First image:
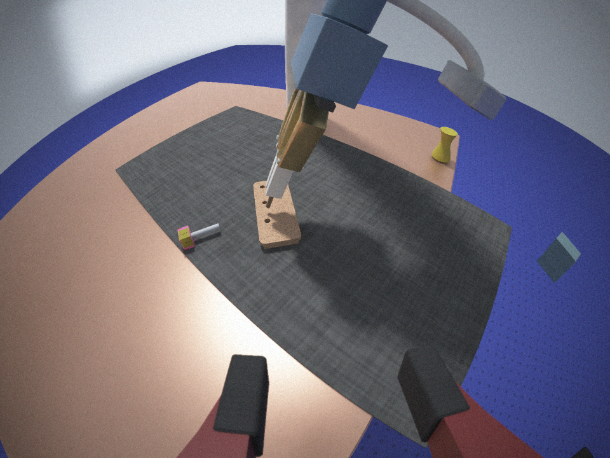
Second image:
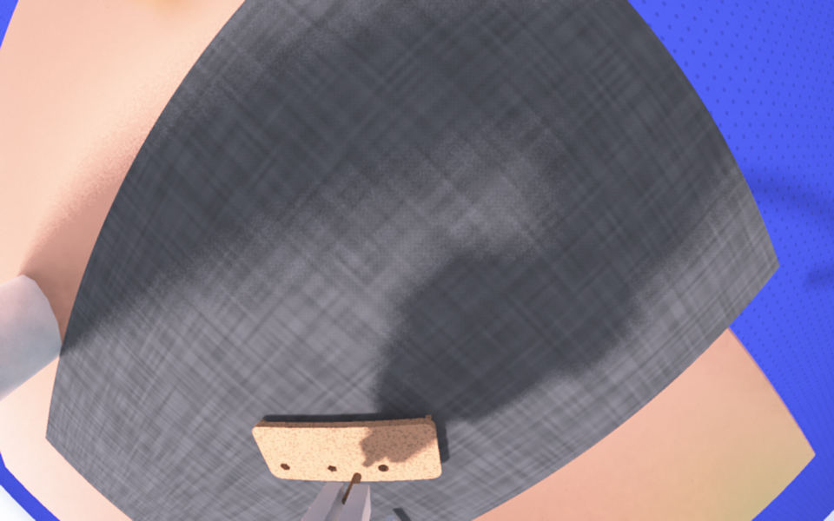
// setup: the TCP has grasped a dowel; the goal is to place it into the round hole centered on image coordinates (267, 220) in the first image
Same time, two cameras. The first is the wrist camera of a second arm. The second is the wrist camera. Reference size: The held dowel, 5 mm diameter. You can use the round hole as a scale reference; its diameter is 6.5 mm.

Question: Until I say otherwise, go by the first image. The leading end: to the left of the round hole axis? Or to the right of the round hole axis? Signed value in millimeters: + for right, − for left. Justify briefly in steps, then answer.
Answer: Leading end at (267, 206), round hole at (267, 220)
Gap along the axis ≈ 8.3 mm
Pushed straight in, it lands at (268, 212)
Its miss has a component of 2.5 px right
Scale that way ≈ 0.89 px/mm
Offset = 2.5 / 0.89 = 2.8 mm
Final answer: 2.8
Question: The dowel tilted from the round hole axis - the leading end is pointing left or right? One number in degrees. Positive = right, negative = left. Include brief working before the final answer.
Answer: Leading end at (267, 206)
10 mm back along its center line: (270, 200)
If it were straight, that would be at (266, 200)
The difference has a component of 3.4 px right
At about 0.91 px/mm, that's 3.4 / 0.91 = 3.7 mm
Its back end leans asin(3.7 / 10) = 22° that way, so its leading end points left
Final answer: -22
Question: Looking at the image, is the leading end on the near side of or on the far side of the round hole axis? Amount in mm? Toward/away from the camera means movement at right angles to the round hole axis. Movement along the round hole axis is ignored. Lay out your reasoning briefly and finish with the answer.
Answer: The first image: leading end at (267, 206), round hole at (267, 220)
The second image: leading end at (357, 476), round hole at (383, 468)
Let g be the gap along the axis, d the offset away from the first image's camera, and s the offset to the right in the first image
s ≈ 2.8 mm
In the first image it looks 15.2 mm out along the axis: 0.7 g + 0.71 d = 15.2
In the second image it looks -13.4 mm across the axis (right is positive): -0.96 d - 0.27 s = -13.4
Solving: g = 8.4 mm, d = 13.2 mm
Final answer: Far side, 13.2 mm
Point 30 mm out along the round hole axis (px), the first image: (264, 200)
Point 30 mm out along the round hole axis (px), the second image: (377, 509)
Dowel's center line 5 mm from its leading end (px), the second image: (356, 480)
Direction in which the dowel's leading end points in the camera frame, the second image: [0.04, 0.08, 1.00]
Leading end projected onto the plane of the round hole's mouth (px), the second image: (359, 465)
